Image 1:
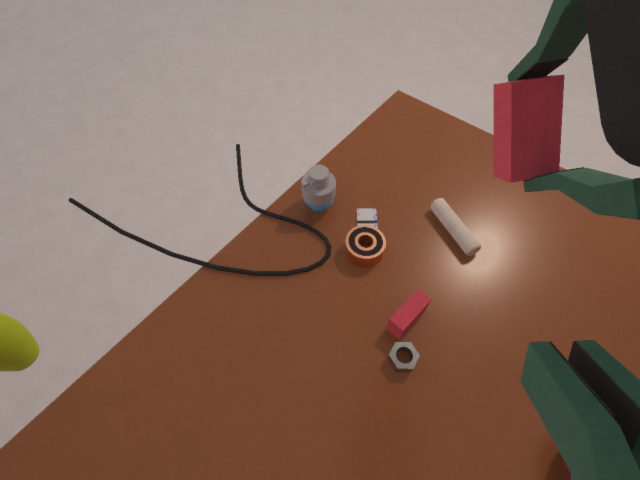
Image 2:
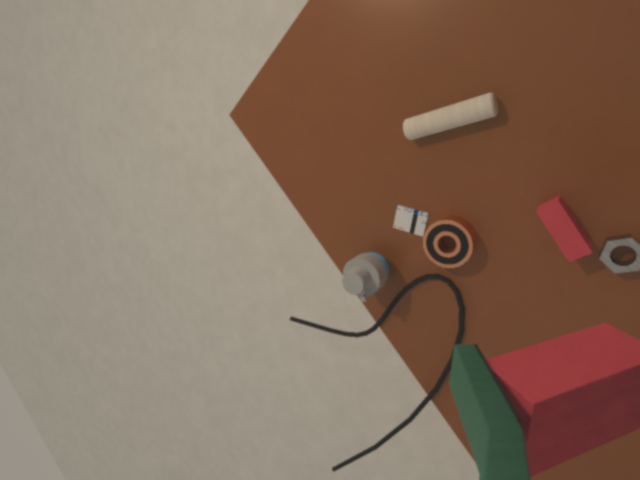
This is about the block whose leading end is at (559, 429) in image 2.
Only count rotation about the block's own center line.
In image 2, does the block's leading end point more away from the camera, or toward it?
Away

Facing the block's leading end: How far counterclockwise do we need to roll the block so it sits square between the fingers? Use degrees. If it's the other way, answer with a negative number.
19.4

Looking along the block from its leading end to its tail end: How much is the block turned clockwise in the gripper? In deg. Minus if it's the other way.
19.4

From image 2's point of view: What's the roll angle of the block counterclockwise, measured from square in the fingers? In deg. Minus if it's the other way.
19.4

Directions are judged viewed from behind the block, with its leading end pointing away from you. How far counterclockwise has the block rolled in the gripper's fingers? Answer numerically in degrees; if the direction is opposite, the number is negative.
19.4
